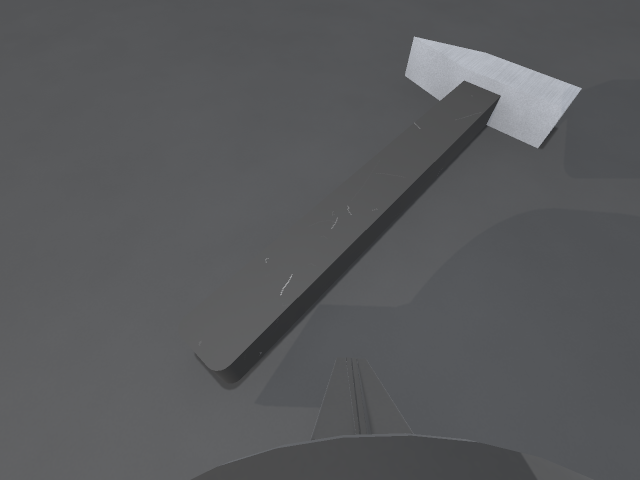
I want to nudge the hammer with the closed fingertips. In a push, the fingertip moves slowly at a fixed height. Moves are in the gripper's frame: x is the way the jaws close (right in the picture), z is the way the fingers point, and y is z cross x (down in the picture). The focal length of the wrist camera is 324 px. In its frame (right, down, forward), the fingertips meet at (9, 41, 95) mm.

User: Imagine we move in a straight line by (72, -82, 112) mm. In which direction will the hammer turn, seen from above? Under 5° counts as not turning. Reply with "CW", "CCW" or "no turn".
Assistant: CW
